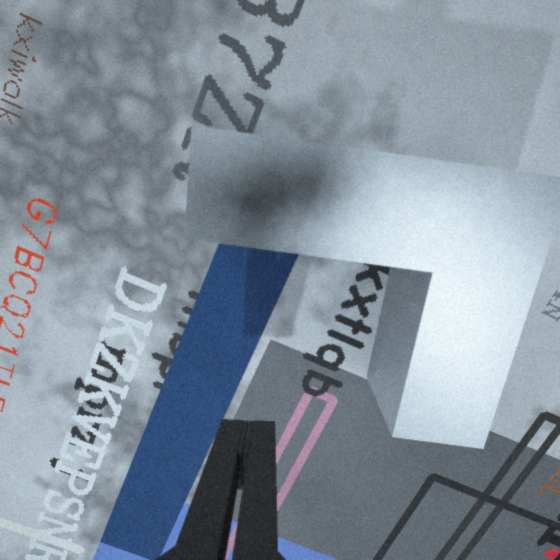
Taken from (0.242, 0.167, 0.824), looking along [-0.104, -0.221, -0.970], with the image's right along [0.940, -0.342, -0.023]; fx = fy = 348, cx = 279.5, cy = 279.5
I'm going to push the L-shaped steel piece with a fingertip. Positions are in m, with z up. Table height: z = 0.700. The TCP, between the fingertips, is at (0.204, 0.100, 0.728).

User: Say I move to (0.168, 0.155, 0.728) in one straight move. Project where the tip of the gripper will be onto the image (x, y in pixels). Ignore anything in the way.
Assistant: (66, 320)

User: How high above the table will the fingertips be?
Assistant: 0.028 m

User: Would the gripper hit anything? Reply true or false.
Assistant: false

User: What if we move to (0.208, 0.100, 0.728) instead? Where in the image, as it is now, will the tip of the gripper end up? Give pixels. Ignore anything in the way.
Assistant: (259, 434)

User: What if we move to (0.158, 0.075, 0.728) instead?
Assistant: (149, 531)
